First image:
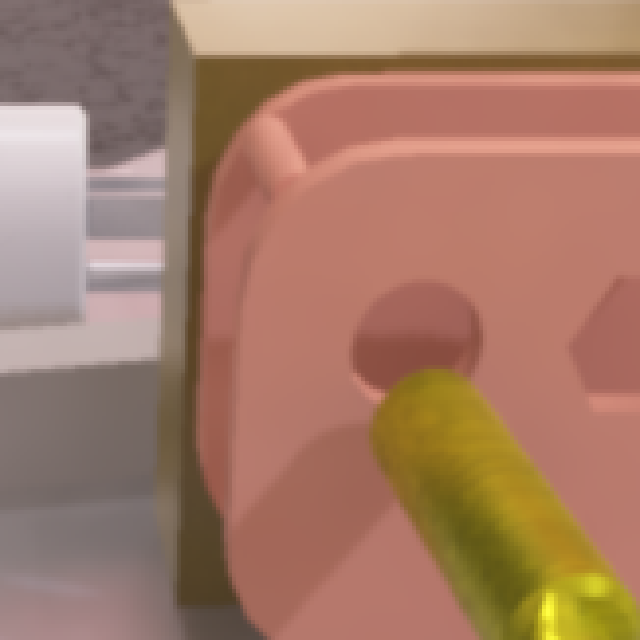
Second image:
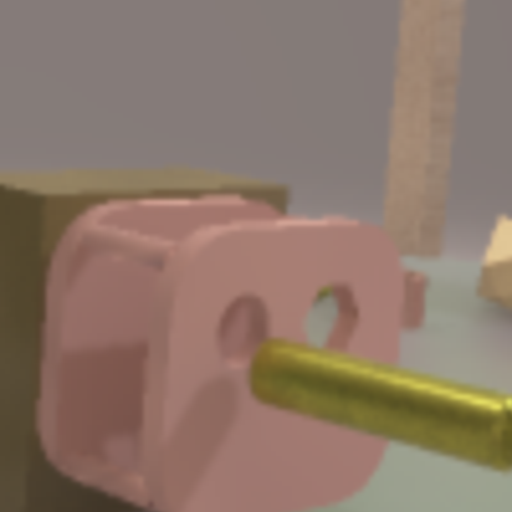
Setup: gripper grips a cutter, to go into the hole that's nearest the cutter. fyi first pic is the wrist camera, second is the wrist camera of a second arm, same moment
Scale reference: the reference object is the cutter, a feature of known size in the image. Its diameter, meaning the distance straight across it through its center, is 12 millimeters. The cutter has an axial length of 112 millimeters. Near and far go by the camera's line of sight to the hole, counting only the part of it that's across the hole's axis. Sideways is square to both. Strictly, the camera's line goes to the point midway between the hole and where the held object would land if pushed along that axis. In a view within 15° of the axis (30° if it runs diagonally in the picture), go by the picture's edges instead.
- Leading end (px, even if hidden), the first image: (425, 424)
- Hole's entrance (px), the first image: (417, 348)
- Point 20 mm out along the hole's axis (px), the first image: (458, 421)
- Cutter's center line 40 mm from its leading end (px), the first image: (538, 595)
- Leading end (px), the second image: (266, 369)
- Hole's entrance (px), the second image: (243, 330)
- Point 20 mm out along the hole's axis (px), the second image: (330, 354)
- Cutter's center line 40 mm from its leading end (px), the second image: (461, 421)
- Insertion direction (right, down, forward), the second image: [-0.62, -0.12, 0.78]
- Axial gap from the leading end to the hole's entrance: 5.7 mm
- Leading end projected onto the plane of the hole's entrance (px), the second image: (243, 362)
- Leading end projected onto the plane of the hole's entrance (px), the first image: (414, 404)
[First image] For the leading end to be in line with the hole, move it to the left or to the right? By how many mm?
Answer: Right, 2.8 mm
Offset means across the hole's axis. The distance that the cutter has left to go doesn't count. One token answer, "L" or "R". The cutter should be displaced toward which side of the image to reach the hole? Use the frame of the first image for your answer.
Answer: R
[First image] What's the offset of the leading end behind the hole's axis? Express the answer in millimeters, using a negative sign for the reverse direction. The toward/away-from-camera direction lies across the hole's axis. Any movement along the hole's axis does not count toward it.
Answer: 5.0
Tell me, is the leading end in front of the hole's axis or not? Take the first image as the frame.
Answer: No
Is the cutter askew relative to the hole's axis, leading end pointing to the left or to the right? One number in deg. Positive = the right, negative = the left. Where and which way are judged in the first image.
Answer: -2.5
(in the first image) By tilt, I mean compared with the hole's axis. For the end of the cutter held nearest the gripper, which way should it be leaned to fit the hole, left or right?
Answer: left
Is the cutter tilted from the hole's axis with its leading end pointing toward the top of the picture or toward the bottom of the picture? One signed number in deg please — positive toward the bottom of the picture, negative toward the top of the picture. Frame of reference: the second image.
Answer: 1.3
